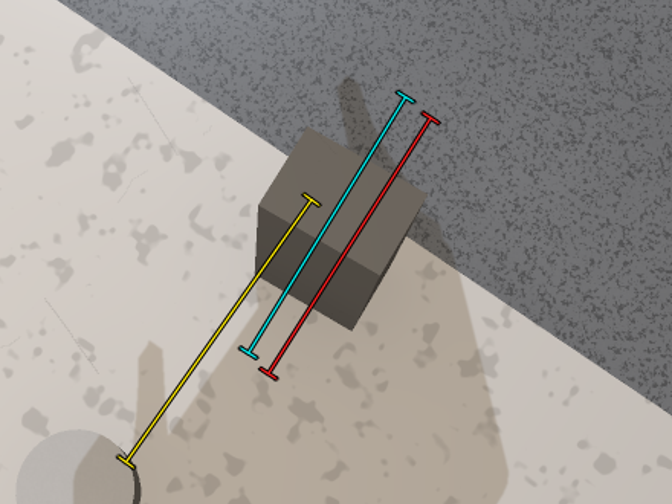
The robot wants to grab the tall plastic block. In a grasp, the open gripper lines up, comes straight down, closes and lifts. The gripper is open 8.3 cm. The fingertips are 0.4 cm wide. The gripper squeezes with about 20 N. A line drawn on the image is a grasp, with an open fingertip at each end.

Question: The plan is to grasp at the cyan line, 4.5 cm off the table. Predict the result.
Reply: It's held firmly, and lifts cleanly.
